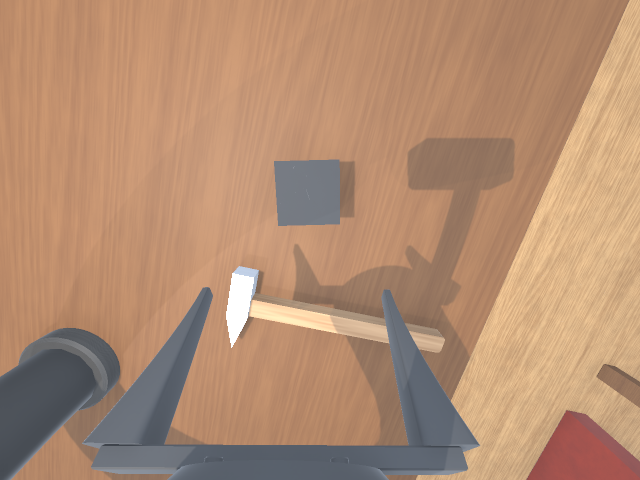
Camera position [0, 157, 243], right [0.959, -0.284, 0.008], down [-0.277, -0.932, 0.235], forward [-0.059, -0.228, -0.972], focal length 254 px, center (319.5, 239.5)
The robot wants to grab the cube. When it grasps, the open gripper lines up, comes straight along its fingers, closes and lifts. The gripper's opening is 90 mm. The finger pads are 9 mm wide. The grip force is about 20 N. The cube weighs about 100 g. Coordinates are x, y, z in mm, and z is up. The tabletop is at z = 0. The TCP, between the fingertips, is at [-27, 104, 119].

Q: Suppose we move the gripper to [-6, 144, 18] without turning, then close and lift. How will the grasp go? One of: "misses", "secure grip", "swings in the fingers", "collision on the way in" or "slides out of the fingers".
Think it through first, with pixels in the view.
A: Open fingertips: [264, 194] and [367, 195]
Their height above the table: 18 mm
Way in: clear.
The fingers overlap it by 37 mm from their tips.
Width at the pads: 48 mm
Once gripped, the pads press on it head-on.
Weight: about 100 g
Center of mass: [309, 192]
The pads can hold that.
Answer: secure grip

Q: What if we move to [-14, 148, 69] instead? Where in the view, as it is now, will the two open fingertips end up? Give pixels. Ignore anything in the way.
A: [234, 196] and [367, 198]

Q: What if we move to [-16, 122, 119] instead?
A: [217, 254] and [395, 257]

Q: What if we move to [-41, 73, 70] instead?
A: [236, 305] and [357, 307]

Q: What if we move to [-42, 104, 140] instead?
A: [160, 320] and [361, 322]

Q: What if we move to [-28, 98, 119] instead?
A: [213, 302] and [382, 304]

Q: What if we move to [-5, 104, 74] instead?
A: [268, 254] and [397, 256]

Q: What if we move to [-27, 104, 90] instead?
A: [230, 272] and [371, 273]

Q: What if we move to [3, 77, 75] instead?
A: [291, 287] and [417, 289]
